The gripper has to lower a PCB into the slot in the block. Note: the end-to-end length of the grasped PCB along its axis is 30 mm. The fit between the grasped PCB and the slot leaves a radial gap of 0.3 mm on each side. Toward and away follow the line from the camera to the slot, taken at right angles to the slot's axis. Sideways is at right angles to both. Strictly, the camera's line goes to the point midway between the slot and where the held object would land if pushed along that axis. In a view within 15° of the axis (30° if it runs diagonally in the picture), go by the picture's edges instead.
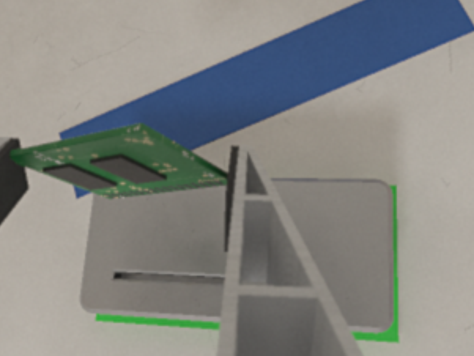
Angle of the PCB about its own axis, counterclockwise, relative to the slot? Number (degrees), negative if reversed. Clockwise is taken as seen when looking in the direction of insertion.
+1
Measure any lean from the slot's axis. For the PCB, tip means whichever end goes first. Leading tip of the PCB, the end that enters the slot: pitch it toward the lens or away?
Away
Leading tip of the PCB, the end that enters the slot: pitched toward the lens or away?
Toward the lens
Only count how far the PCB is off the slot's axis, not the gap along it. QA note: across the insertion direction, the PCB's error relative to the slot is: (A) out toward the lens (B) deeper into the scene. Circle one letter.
A
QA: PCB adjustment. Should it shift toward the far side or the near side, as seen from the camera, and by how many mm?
Far side, 0.7 mm
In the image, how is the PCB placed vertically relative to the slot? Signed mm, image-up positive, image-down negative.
+19.8 mm
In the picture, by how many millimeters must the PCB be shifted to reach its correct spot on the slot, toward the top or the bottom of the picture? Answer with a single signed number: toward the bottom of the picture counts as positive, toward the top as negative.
+19.8 mm
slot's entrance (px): (173, 278)
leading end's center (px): (168, 189)
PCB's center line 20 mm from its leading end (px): (105, 160)
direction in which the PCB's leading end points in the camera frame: [0.52, 0.30, 0.80]
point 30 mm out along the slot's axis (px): (133, 268)
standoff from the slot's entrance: 33.5 mm
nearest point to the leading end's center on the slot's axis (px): (127, 267)
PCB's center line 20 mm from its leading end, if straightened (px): (135, 165)
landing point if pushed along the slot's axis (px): (205, 216)
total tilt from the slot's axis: 21°
